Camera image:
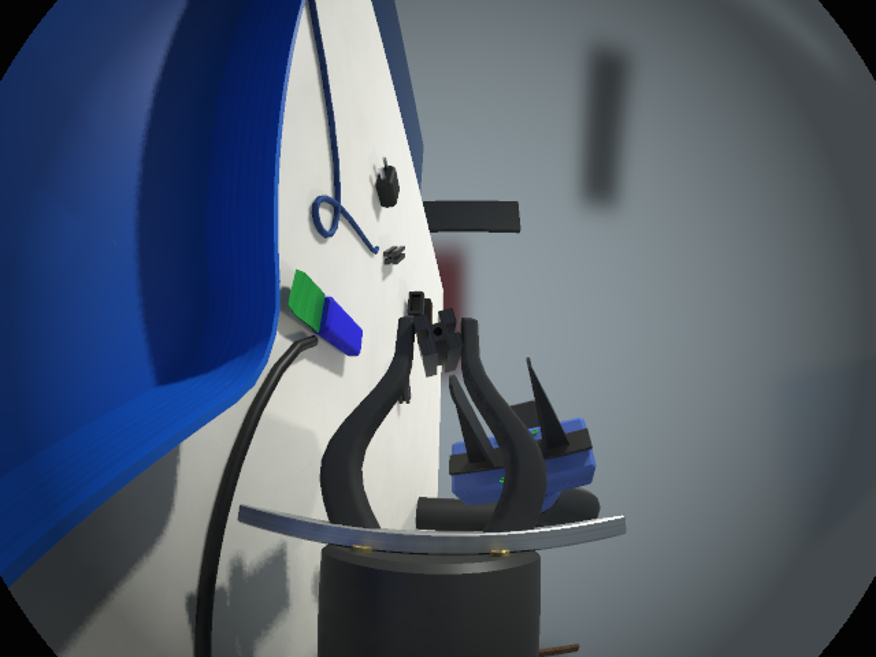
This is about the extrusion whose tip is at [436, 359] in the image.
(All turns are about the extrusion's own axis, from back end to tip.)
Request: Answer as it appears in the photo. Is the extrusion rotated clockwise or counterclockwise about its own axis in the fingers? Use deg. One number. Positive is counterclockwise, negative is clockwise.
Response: 16
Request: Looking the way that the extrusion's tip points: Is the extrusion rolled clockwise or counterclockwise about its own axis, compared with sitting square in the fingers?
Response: Counterclockwise
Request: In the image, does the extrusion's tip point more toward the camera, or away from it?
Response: Away
